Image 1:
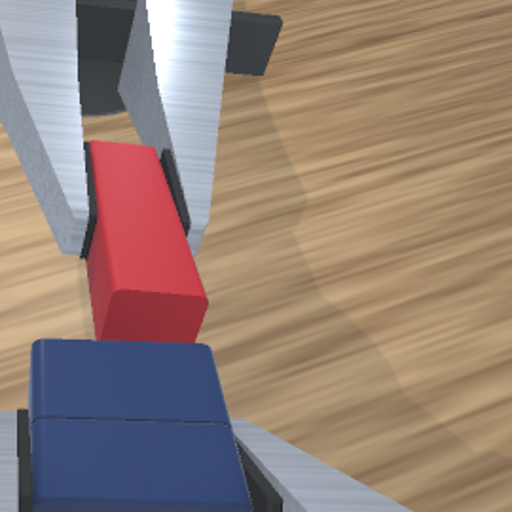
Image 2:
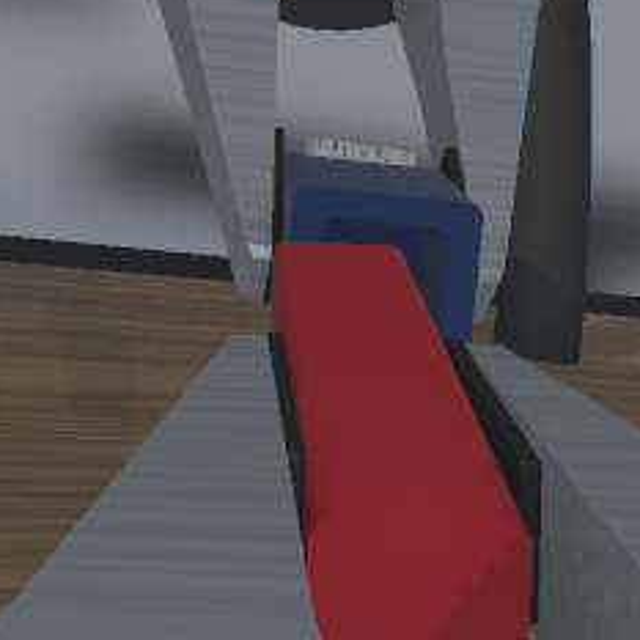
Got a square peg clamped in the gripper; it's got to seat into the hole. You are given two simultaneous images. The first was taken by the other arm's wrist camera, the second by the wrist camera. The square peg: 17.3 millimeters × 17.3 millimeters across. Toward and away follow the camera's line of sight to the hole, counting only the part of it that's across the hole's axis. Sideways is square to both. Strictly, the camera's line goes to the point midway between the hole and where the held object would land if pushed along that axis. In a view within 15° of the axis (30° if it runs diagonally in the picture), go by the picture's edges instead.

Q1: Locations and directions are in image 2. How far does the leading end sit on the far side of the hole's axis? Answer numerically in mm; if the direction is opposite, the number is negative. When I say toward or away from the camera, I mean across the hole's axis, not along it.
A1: -5.1
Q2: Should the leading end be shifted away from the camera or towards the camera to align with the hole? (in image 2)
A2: Away
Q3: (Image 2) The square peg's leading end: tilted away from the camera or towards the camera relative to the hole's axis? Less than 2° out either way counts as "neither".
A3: Towards
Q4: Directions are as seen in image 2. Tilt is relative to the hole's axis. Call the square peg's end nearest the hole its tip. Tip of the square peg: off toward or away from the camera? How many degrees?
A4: Toward, 6°
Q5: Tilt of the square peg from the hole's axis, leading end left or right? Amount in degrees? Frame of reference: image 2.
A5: Right, 3°
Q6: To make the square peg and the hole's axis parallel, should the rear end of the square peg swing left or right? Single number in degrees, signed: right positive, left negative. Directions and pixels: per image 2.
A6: 3
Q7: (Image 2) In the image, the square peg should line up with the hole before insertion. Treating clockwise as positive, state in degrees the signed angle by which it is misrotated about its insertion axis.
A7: -5°
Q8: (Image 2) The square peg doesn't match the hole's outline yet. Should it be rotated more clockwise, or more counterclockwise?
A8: It should be rotated more clockwise.
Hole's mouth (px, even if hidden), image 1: (112, 393)
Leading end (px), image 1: (151, 328)
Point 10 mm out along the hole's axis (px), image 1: (106, 342)
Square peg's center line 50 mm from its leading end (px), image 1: (116, 178)
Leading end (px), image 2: (335, 306)
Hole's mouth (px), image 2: (379, 290)
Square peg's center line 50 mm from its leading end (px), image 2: (411, 603)
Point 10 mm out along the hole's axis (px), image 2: (392, 315)
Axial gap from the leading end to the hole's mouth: 12.4 mm
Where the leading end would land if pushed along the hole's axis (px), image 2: (325, 275)
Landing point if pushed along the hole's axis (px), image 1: (162, 390)
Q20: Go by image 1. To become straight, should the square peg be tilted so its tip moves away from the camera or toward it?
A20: It should be tilted so its tip moves away from the camera.
